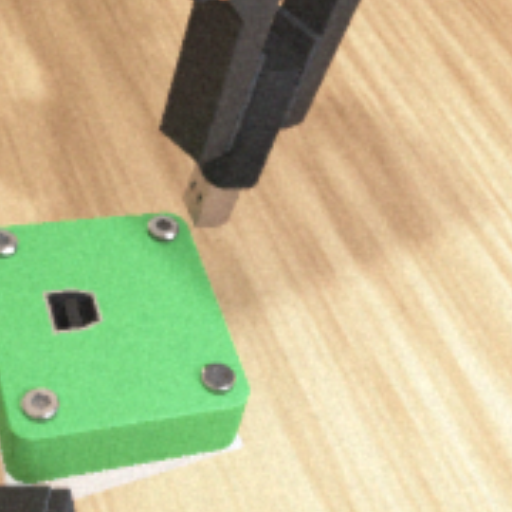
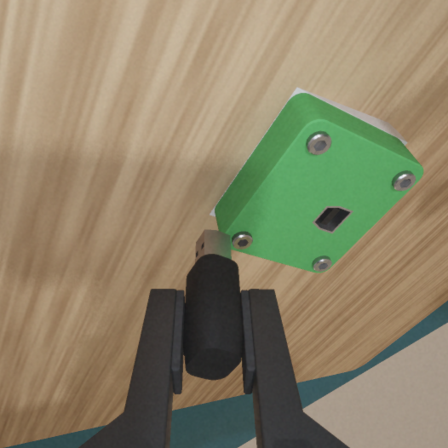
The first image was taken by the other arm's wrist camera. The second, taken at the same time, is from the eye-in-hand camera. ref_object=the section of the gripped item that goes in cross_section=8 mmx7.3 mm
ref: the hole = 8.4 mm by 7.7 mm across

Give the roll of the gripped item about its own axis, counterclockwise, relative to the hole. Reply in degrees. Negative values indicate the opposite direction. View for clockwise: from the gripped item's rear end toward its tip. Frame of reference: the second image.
2

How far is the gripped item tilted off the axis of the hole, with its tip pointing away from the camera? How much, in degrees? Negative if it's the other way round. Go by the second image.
5

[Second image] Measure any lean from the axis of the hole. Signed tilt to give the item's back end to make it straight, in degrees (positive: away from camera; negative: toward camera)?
+5°

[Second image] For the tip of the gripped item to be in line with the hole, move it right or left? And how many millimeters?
right, 34 mm

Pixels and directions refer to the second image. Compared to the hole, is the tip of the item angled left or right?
Right.
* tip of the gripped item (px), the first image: [205, 214]
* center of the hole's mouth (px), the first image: [73, 309]
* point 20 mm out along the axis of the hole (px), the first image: [82, 229]
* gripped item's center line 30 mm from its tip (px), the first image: [253, 88]
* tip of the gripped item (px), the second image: [211, 239]
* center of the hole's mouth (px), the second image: [331, 218]
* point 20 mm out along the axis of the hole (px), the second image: [358, 272]
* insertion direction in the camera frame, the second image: [-0.14, -0.67, 0.73]
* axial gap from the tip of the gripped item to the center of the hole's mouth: 2 mm
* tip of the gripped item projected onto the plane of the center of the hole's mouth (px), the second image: [211, 235]
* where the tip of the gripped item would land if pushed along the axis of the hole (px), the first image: [204, 219]

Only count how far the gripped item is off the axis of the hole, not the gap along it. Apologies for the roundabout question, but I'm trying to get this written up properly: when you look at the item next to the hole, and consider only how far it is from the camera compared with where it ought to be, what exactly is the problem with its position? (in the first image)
It's too far from the camera

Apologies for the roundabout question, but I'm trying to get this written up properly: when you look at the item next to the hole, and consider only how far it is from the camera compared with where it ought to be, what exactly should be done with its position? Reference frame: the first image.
Move it closer to the camera

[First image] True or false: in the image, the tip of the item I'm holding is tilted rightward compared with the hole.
False

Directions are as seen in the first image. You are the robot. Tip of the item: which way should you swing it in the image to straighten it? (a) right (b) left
a

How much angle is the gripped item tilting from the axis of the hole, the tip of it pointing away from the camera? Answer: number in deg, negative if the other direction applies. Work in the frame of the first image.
-4
